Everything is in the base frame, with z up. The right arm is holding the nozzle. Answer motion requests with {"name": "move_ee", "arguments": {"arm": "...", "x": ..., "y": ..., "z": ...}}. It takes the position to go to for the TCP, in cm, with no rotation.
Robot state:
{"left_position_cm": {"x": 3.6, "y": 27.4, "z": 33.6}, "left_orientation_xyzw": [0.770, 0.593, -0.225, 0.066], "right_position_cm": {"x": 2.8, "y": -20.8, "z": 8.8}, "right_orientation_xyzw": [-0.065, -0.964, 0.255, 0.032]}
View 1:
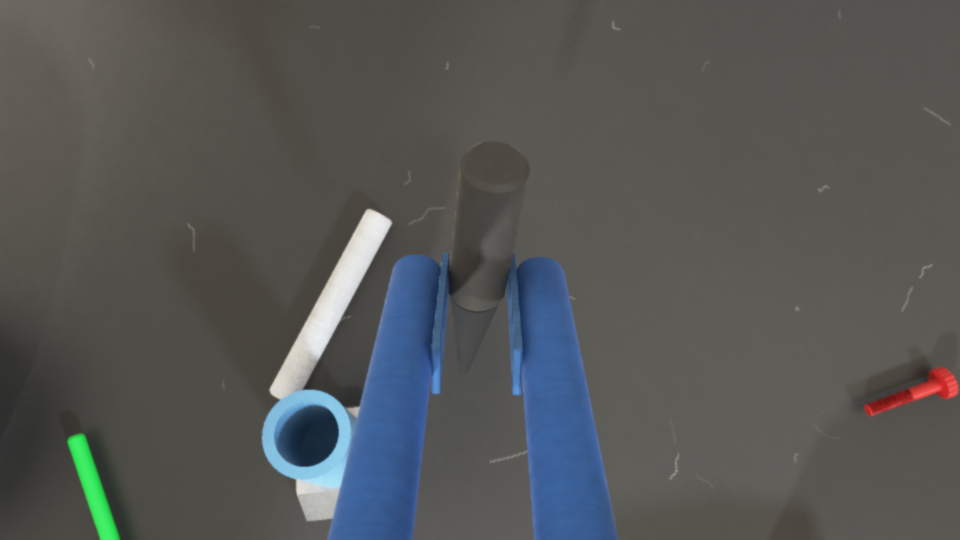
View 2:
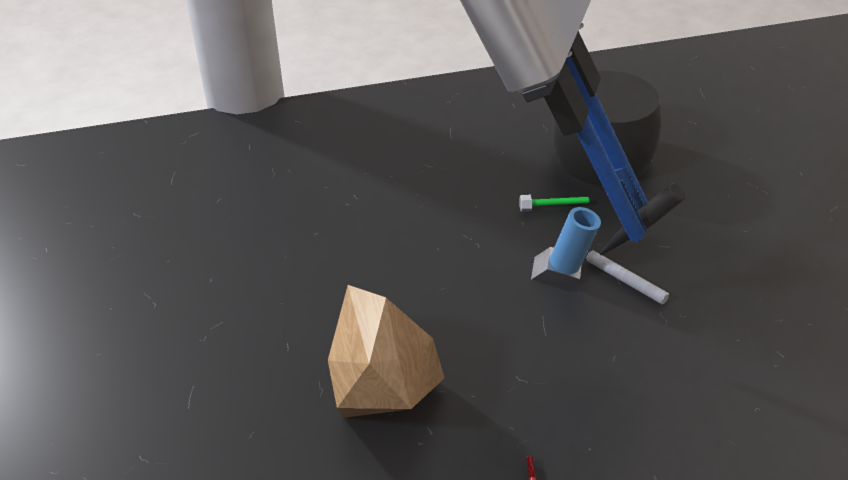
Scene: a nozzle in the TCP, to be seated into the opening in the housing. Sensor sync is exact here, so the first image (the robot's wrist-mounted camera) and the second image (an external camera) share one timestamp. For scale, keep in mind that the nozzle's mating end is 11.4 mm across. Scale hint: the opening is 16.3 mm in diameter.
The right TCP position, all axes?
{"x": 2.8, "y": -20.8, "z": 8.8}
